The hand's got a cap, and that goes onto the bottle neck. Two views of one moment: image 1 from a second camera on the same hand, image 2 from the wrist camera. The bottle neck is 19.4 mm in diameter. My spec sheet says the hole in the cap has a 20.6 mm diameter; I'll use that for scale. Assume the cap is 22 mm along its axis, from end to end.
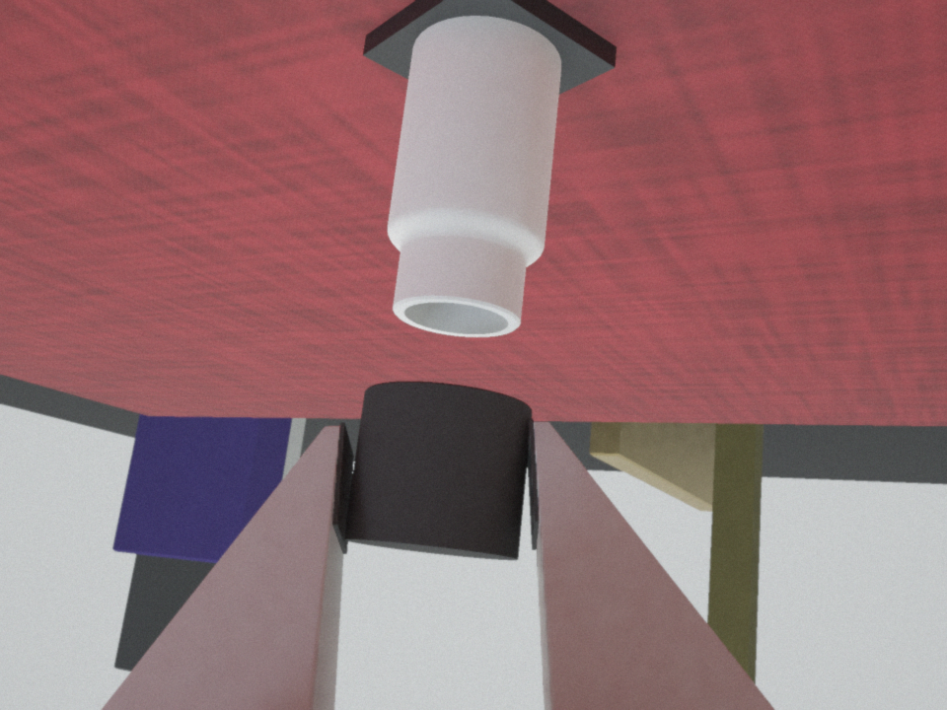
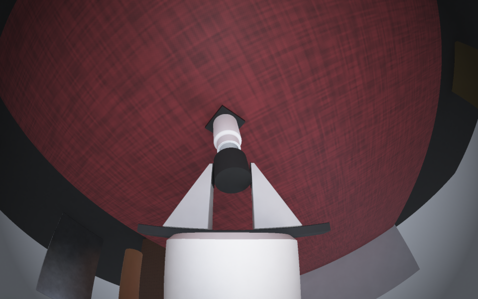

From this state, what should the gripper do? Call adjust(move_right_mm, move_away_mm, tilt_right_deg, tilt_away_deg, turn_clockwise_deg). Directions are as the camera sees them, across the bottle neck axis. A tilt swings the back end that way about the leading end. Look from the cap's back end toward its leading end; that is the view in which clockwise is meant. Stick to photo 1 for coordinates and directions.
adjust(-0.3, 0.0, 0, 0, 0)
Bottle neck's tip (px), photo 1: (456, 319)
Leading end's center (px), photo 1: (448, 401)
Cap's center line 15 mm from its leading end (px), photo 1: (436, 502)
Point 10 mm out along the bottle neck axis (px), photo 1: (448, 383)
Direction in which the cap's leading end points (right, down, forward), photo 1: [0.11, -0.96, 0.25]
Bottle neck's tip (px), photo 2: (229, 150)
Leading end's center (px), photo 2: (230, 160)
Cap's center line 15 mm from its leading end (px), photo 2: (232, 174)
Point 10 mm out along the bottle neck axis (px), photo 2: (230, 158)
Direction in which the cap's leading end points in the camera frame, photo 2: [-0.13, -0.58, 0.80]
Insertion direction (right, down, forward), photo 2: [-0.13, -0.58, 0.80]
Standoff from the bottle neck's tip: 13 mm
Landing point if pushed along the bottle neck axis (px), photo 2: (228, 150)
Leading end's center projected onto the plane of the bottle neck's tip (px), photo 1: (458, 319)
